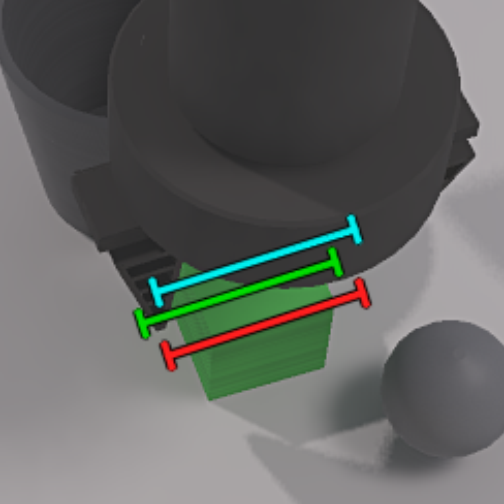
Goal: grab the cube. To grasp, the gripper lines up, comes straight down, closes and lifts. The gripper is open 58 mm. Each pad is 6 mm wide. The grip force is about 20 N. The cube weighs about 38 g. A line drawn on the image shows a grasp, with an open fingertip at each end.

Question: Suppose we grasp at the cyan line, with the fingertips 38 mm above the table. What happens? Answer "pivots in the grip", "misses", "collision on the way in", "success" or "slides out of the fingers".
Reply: misses
